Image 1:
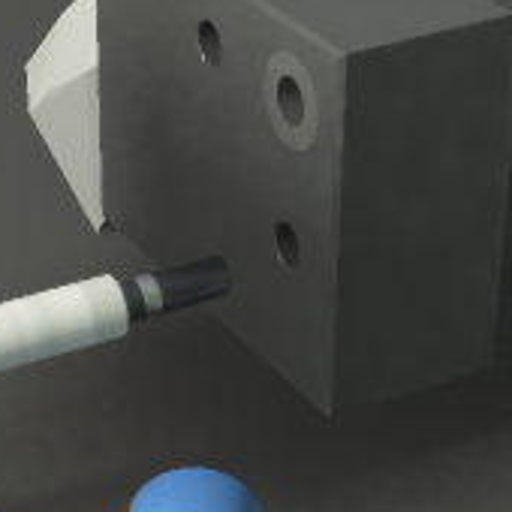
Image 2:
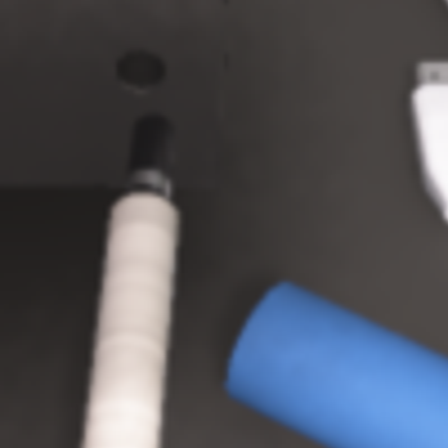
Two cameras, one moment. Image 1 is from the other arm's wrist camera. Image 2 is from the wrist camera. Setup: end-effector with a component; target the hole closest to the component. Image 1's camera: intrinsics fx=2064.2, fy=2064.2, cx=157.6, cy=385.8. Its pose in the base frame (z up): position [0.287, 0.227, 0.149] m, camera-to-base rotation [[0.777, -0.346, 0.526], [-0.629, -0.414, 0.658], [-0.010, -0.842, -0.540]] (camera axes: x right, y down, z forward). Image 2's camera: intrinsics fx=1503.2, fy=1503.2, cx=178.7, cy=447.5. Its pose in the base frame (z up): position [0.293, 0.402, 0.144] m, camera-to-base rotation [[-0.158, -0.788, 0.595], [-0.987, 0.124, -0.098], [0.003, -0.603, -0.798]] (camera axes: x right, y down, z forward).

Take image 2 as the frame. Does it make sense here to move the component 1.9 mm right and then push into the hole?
Not yet. That move goes the wrong way. Tilt the component's tail end 2° right, pivoting on its tip. Shift the component 1.9 mm left. Then guide it straight in.
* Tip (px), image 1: (222, 274)
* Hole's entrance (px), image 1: (286, 246)
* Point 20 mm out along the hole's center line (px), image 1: (137, 287)
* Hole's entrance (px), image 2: (140, 71)
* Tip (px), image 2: (154, 129)
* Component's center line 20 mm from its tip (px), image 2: (140, 261)
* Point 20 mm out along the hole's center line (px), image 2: (133, 190)
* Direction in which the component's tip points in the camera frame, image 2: [0.06, -0.81, 0.58]
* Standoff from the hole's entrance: 9.9 mm
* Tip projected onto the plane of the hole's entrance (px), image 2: (156, 72)
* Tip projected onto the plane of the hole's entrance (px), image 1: (295, 254)
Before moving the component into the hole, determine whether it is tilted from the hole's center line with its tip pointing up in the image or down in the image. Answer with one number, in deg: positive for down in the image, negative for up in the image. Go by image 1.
0
